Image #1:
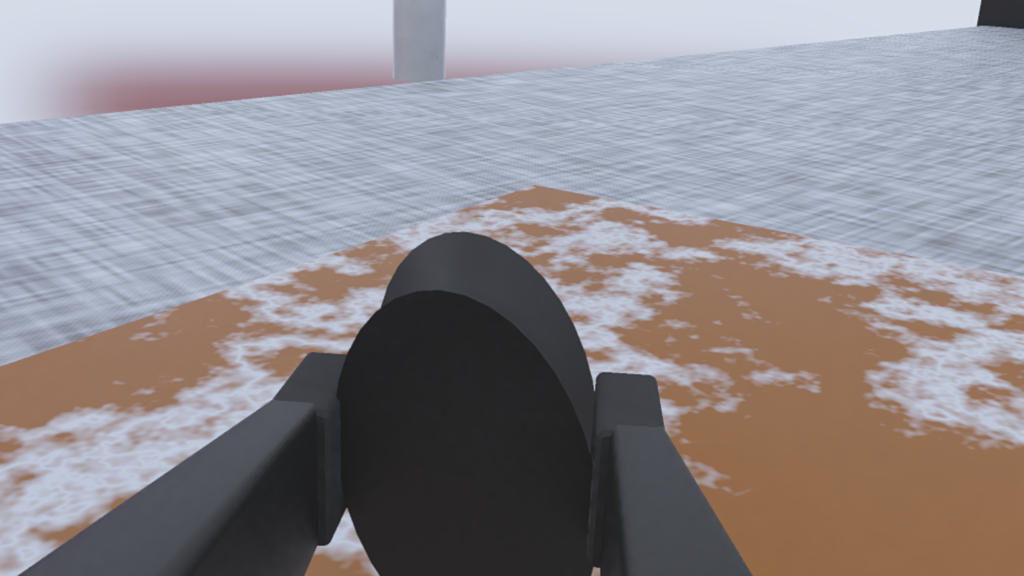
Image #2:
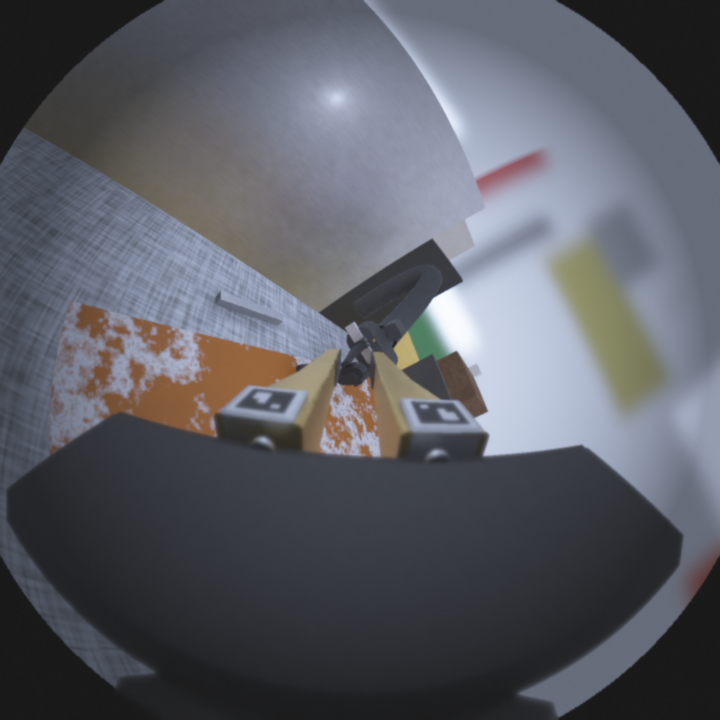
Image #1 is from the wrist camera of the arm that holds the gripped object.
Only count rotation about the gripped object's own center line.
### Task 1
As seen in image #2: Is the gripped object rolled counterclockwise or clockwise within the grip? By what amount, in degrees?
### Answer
Clockwise, 14.8 deg
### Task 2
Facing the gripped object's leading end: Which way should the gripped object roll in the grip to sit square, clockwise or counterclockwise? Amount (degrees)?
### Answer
Counterclockwise, 14.8 deg
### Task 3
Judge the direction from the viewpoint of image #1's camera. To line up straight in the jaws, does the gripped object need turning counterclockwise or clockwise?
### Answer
Clockwise
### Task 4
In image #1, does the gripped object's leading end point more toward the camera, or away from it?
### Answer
Away
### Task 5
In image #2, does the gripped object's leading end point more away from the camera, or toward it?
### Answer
Toward
